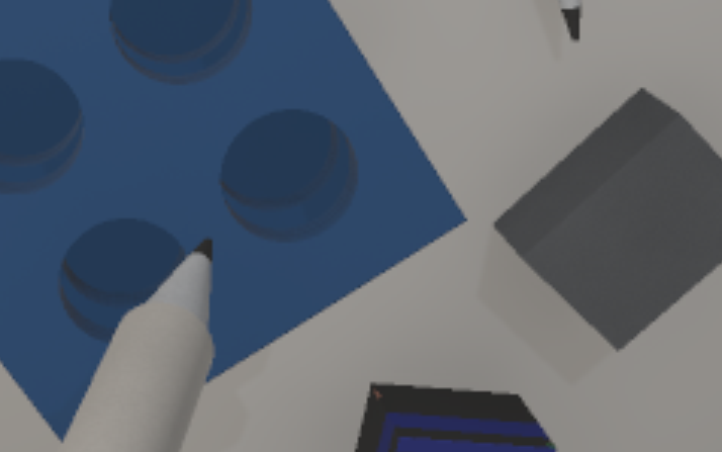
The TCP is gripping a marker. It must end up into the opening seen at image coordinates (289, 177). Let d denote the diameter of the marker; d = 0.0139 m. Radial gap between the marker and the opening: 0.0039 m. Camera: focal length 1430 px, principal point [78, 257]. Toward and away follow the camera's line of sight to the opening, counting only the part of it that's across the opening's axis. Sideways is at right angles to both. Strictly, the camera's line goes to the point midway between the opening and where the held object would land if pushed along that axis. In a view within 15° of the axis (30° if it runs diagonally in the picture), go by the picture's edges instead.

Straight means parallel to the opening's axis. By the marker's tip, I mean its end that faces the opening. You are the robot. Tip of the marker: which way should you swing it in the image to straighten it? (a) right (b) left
b

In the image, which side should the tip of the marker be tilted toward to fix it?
Left

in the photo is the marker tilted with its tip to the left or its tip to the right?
right

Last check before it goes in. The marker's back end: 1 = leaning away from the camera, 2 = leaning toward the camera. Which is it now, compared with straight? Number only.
1

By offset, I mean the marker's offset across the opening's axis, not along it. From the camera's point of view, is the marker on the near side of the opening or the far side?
The far side.

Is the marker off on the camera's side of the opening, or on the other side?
the other side

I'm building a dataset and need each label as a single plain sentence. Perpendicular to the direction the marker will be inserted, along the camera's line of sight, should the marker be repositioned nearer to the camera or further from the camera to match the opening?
It should be repositioned nearer to the camera.

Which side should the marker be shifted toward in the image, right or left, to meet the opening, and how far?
Right, 15.5 mm

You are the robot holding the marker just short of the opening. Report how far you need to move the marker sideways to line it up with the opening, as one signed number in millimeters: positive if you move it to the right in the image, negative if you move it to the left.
+15.5 mm
